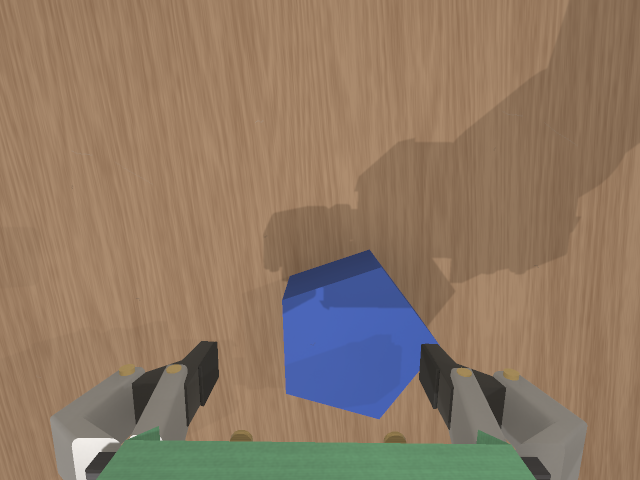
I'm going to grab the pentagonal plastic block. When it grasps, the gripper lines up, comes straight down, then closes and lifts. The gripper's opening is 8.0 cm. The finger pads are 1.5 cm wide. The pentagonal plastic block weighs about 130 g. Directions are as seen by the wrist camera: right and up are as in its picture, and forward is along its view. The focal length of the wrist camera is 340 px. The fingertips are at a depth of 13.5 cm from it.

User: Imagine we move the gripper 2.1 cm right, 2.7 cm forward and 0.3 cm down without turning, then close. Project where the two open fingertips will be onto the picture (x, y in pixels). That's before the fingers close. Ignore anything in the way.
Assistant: (279, 345) and (447, 347)

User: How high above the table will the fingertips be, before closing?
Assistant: 3.3 cm

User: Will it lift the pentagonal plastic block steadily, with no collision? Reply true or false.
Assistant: true
